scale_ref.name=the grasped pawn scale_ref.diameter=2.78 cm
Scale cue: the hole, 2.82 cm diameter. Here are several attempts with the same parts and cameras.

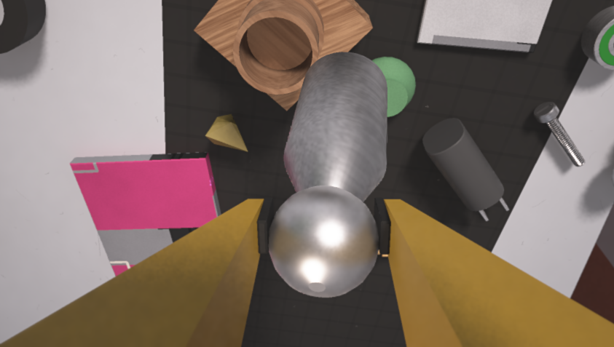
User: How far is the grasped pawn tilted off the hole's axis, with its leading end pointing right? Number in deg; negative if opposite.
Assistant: 5
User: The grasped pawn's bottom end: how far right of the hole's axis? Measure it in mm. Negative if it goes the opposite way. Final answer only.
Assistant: 25.4
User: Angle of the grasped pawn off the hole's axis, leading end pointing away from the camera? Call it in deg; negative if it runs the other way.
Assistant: -10
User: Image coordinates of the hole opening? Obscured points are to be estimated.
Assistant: [275, 54]

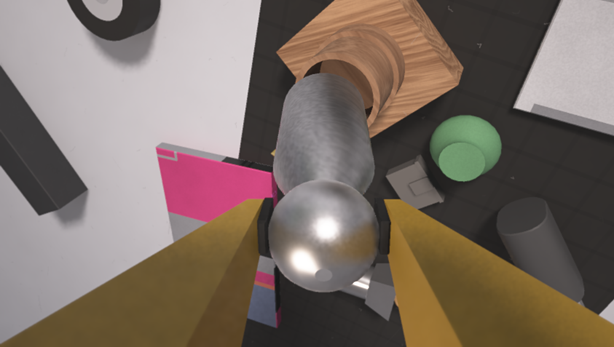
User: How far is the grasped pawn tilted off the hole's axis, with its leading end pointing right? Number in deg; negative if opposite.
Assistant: -20
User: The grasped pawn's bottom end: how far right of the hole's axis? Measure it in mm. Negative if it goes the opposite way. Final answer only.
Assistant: 0.0
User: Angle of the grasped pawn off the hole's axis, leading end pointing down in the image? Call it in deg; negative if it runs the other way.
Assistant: -1
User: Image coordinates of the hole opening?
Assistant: [335, 97]

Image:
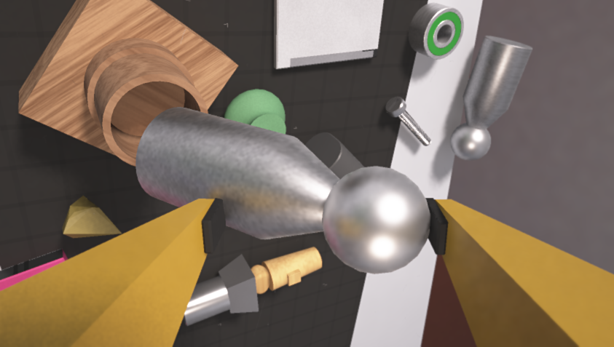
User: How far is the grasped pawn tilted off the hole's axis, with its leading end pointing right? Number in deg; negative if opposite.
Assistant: -31
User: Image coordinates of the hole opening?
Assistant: [158, 123]

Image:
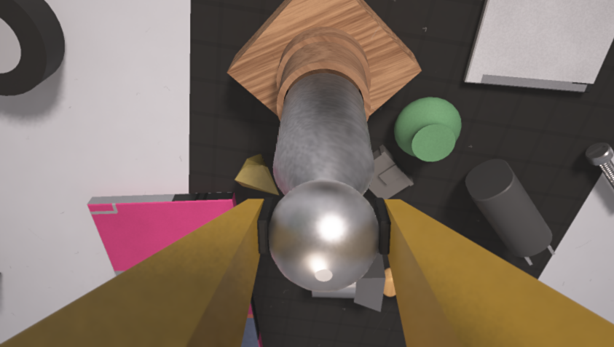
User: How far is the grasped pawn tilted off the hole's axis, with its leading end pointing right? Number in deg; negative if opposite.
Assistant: 0
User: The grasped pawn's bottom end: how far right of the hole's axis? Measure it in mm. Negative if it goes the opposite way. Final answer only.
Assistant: 0.0
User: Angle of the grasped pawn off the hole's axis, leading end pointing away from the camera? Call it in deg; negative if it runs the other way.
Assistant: 0
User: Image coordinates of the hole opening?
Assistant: [323, 107]

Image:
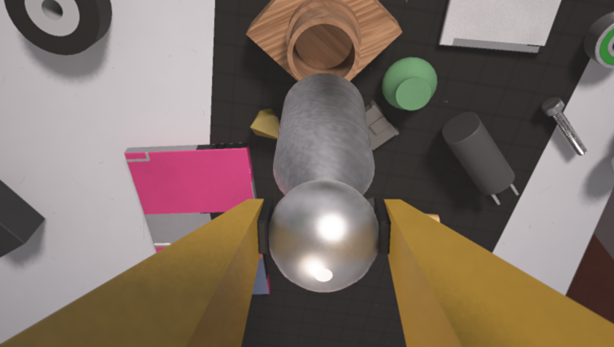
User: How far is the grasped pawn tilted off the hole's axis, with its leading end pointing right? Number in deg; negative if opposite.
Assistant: 0
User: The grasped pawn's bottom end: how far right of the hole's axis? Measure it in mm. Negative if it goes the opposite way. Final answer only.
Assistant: 0.0
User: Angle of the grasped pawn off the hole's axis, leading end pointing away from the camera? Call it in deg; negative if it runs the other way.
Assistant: 0
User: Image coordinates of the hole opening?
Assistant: [323, 55]

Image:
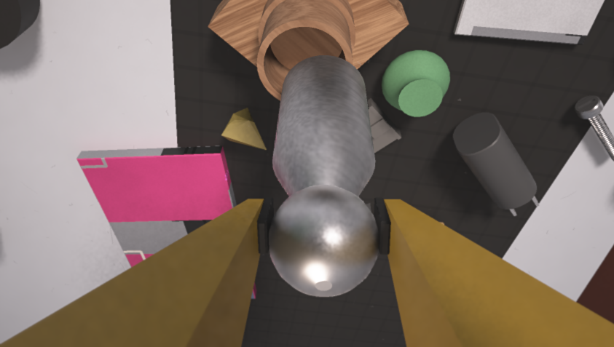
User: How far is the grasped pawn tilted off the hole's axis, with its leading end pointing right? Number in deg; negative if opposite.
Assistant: 0
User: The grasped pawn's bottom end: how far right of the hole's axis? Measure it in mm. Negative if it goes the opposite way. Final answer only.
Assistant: 6.6
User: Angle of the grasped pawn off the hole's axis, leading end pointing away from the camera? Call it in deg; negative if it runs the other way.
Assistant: 0
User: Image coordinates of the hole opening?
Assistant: [304, 66]

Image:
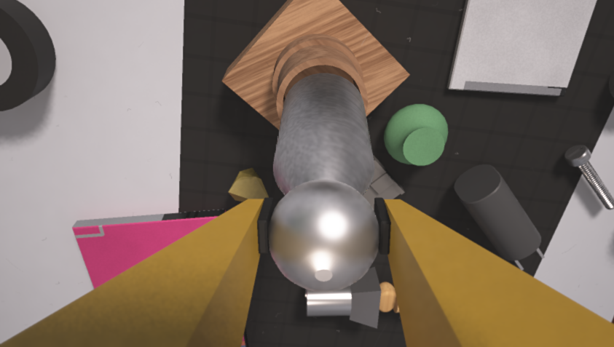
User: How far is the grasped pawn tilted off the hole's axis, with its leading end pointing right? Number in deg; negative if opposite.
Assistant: 5
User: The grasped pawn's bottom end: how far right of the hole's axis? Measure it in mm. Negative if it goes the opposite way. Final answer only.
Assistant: -0.1
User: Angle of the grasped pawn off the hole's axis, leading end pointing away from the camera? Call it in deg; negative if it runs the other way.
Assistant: -5
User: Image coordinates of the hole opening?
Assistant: [322, 104]

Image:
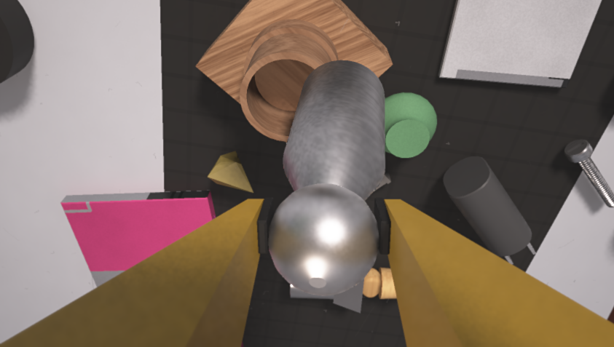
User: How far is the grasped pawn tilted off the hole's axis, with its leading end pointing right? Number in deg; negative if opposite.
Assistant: 5
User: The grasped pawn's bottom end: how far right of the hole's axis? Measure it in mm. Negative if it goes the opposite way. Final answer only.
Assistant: 18.6
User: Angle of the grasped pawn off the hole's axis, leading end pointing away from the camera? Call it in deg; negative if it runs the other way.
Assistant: -7
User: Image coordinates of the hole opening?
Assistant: [287, 99]
